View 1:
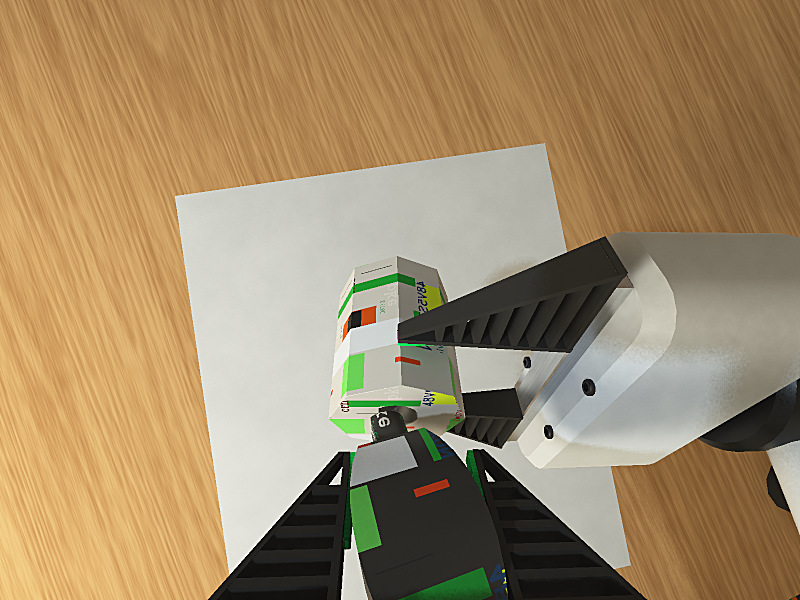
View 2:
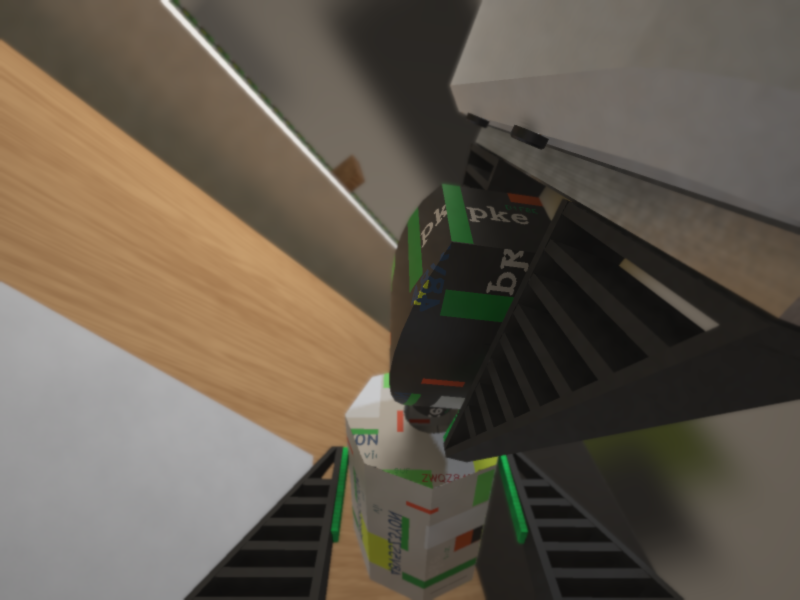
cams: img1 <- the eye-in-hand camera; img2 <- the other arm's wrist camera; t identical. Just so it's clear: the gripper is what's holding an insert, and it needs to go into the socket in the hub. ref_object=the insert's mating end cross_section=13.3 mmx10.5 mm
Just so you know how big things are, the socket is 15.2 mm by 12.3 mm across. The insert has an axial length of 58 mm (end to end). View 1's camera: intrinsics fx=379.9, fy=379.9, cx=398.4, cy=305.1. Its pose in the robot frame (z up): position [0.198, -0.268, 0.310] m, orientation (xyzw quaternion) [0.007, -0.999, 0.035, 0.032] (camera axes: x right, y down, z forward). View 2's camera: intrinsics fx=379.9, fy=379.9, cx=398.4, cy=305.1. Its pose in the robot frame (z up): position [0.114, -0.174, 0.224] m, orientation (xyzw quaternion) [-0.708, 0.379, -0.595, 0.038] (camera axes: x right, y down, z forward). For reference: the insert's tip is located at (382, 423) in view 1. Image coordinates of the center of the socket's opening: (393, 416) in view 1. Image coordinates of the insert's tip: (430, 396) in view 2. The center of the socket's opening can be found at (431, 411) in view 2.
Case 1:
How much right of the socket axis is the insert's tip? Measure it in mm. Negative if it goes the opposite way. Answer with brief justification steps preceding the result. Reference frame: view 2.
Leading end at (430, 396), socket at (431, 411)
Gap along the axis ≈ 2.0 mm
Pushed straight in, it lands at (430, 402)
Its miss has a component of 2.2 px left
Scale that way ≈ 3.6 px/mm
Offset = 2.2 / 3.6 = 0.6 mm
Final answer: -0.6

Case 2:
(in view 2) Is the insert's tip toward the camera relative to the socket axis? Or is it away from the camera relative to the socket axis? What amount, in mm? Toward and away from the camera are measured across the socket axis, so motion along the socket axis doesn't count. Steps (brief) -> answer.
View 2: leading end at (430, 396), socket at (431, 411)
View 1: leading end at (382, 423), socket at (393, 416)
Let g be the gap along the axis, d the offset away from view 2's camera, and s the offset to the right in view 2
s ≈ -0.6 mm
In view 2 it looks 4.0 mm out along the axis: 0.71 g + 0.7 d = 4.0
In view 1 it looks -3.6 mm across the axis (right is positive): -0.98 d + 0.18 s = -3.6
Solving: g = 2.1 mm, d = 3.6 mm
Final answer: Away, 3.6 mm

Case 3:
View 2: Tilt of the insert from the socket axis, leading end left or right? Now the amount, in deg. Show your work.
Leading end at (430, 396)
50 mm back along its center line: (485, 255)
If it were straight, that would be at (442, 222)
The difference has a component of 42.8 px right
At about 4.98 px/mm, that's 42.8 / 4.98 = 8.6 mm
Its tail end leans asin(8.6 / 50) = 10° that way, so its leading end points left
Final answer: Left, 10°

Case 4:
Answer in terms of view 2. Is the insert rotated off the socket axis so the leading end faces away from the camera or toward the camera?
Away

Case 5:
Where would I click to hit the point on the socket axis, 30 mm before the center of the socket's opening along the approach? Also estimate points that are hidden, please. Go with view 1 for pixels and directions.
(396, 523)

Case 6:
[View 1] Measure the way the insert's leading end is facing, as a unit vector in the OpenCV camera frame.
[-0.30, -0.64, 0.71]

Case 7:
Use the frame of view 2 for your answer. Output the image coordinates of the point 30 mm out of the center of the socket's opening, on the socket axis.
(438, 318)

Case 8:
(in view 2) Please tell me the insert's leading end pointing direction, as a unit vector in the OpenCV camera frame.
[-0.15, 0.70, 0.70]

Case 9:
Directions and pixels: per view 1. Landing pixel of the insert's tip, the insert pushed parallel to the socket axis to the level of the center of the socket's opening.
(382, 416)

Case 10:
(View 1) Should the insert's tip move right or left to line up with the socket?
Right

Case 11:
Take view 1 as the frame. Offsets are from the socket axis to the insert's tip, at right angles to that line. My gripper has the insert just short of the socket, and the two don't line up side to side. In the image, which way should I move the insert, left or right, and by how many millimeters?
Right, 3.6 mm
